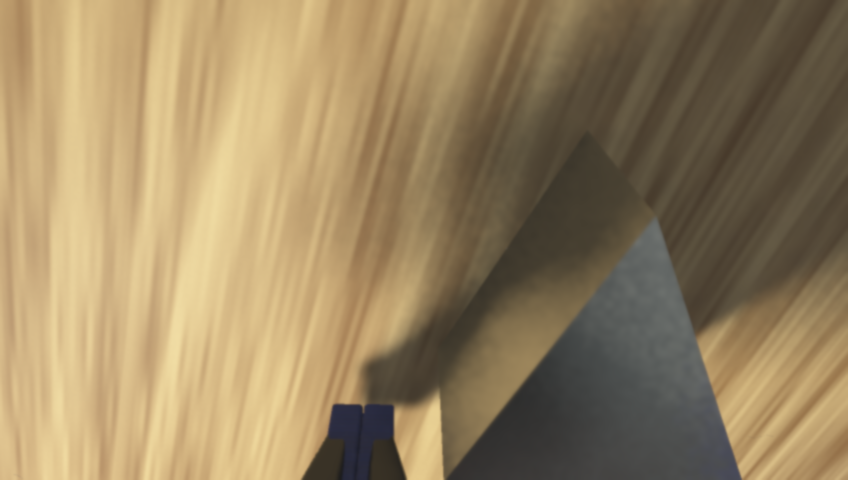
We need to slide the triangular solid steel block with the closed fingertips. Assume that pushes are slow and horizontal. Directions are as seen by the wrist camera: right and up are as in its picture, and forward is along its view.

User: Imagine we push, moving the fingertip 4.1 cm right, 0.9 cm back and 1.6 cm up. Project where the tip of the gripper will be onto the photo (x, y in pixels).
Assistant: [549, 362]

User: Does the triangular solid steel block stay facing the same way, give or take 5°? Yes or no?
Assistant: Yes
